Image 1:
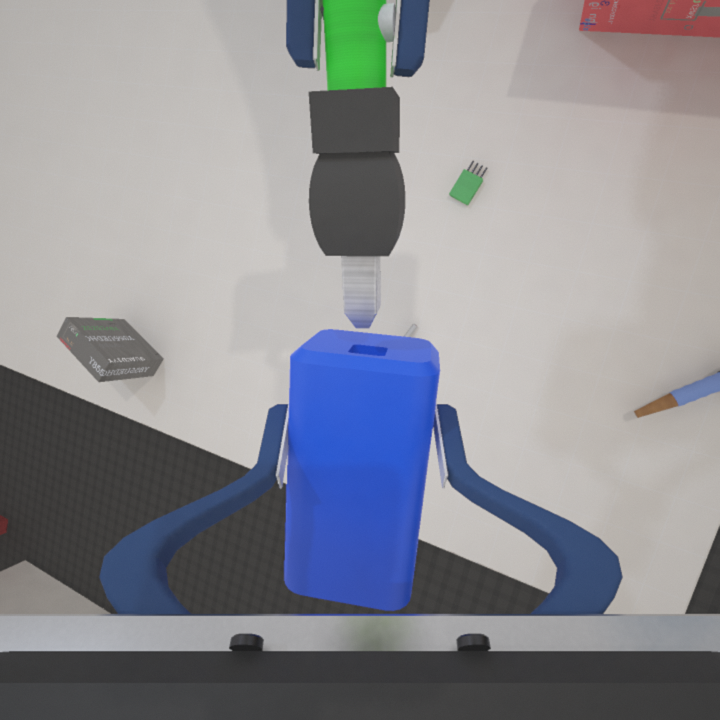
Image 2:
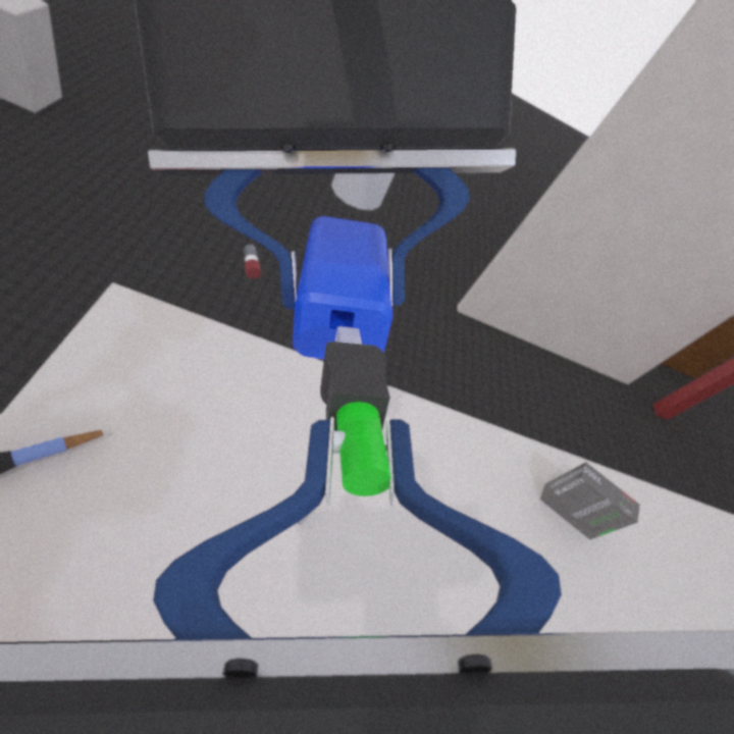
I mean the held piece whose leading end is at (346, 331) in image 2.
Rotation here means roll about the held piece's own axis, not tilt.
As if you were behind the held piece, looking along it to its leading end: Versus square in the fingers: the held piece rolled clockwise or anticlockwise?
clockwise
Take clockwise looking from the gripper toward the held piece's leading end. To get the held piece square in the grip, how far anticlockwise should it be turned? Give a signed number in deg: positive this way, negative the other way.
9
